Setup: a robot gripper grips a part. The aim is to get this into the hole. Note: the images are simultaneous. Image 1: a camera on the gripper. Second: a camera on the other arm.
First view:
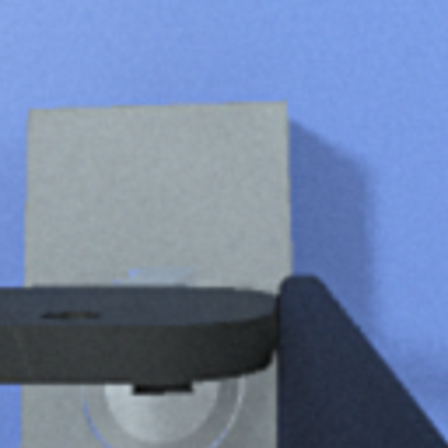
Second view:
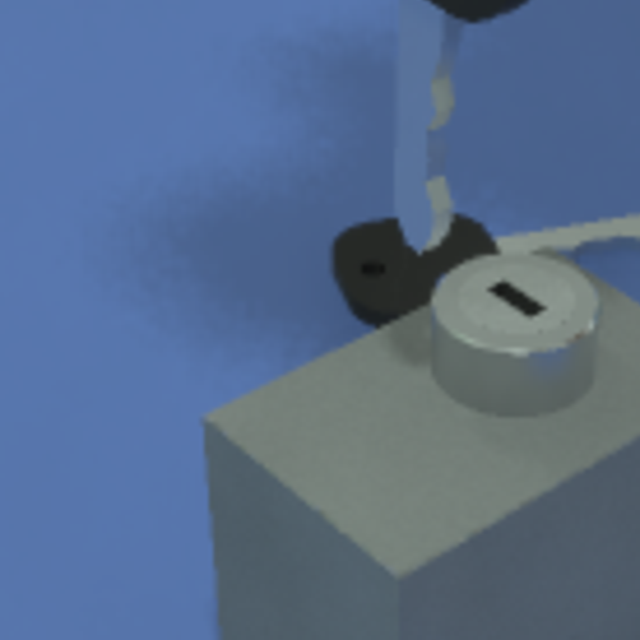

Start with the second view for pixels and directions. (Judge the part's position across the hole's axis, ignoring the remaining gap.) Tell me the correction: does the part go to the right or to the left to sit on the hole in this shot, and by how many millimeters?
To the right, 9.8 millimeters
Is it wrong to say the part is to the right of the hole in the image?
Yes
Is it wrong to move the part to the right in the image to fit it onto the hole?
No
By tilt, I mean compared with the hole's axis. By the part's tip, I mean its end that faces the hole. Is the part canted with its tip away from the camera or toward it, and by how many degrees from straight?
Tip away from the camera, 1.7°
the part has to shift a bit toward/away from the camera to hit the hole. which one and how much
away, 7.0 mm
